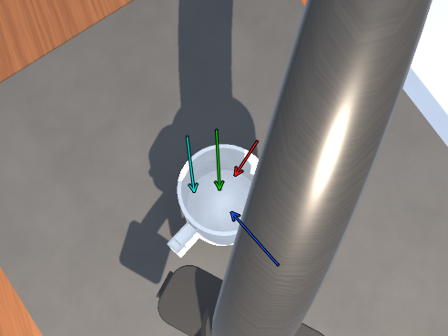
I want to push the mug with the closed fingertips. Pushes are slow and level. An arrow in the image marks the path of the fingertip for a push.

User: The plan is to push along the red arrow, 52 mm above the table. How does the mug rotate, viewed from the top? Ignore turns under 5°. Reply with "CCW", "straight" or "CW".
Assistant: straight

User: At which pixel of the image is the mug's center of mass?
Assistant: (219, 204)

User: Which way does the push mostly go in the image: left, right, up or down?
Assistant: down
